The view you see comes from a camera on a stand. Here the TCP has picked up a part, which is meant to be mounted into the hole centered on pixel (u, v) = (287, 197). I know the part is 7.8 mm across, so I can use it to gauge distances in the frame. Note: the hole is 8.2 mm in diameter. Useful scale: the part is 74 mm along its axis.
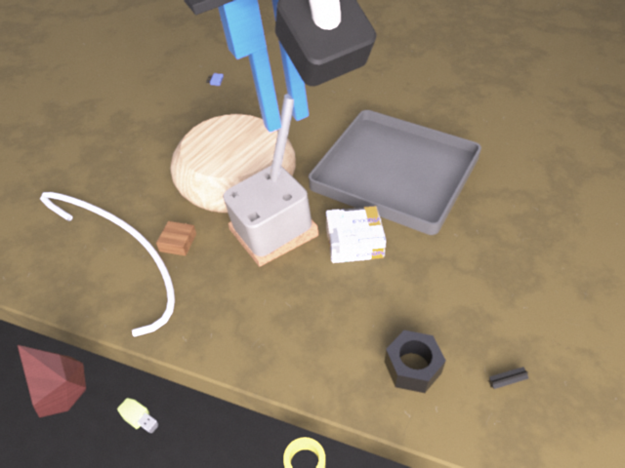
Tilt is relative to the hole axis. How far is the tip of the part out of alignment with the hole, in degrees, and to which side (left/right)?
19.2 degrees, left

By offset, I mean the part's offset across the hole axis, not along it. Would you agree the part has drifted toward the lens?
Yes

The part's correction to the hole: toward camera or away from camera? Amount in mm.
Away from camera, 10.5 mm.

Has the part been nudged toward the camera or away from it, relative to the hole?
Toward it

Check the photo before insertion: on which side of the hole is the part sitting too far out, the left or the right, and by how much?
The left, 7.9 mm

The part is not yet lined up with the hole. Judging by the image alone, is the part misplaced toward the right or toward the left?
Toward the left

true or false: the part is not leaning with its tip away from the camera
true
